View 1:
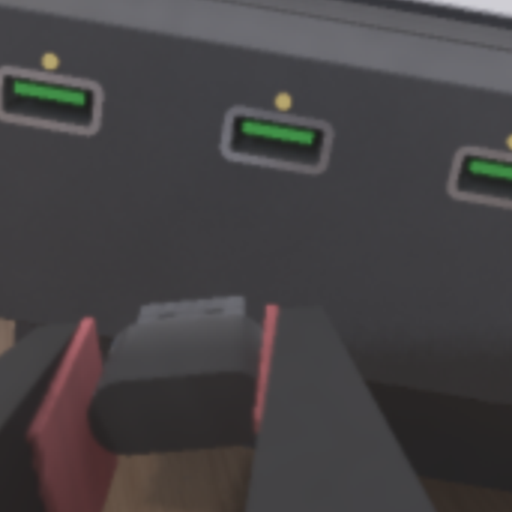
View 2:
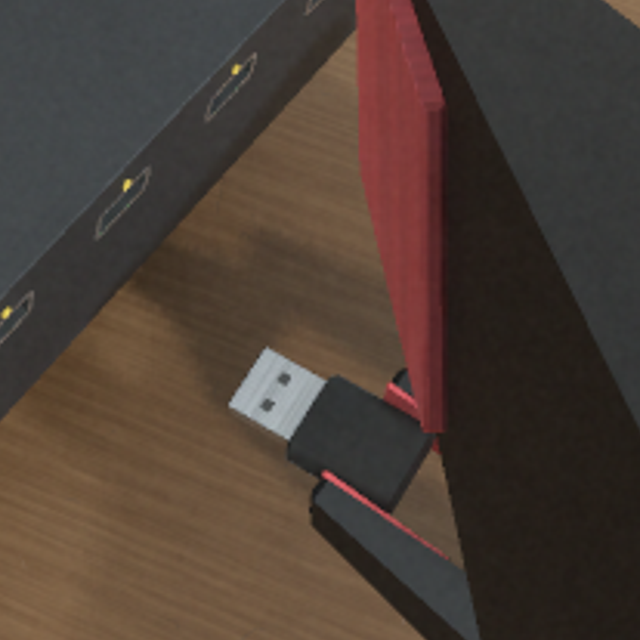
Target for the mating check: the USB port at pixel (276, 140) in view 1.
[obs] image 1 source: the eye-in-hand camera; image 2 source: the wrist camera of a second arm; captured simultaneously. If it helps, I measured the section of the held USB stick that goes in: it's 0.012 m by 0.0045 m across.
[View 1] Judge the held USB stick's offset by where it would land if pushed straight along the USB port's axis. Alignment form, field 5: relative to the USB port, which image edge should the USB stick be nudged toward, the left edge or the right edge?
Right edge
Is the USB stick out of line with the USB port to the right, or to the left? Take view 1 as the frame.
left
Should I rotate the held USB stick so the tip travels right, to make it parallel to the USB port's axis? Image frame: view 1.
yes
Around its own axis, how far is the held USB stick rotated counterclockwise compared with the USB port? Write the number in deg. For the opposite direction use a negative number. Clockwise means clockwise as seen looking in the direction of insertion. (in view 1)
15
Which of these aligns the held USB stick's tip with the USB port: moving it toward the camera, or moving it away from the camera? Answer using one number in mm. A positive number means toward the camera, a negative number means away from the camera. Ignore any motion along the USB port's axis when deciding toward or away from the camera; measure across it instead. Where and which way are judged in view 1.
14.7
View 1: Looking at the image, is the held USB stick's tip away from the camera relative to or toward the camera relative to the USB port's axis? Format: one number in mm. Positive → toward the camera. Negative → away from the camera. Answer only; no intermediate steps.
-14.7
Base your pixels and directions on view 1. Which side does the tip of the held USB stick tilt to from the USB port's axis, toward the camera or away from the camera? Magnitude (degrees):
away, 7°
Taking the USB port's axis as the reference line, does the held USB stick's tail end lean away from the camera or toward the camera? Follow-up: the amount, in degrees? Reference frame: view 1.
toward, 7°
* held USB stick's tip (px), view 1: (195, 318)
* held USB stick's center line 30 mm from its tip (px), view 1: (179, 411)
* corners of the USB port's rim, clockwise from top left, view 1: (234, 113), (325, 129), (318, 166), (228, 151)
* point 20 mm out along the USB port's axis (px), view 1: (271, 179)
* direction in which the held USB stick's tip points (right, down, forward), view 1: [0.01, -0.32, 0.95]
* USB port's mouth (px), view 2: (122, 202)
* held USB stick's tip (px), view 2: (247, 379)
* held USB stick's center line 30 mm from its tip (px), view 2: (408, 472)
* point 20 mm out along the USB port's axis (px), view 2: (219, 268)
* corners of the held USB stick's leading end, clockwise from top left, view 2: (265, 345), (267, 355), (229, 413), (227, 404)
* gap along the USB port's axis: 32.3 mm
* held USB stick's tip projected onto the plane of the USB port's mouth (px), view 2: (93, 271)
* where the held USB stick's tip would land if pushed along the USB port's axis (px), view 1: (217, 231)
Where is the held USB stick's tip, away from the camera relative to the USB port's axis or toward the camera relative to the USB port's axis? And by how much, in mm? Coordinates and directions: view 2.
away, 9.5 mm
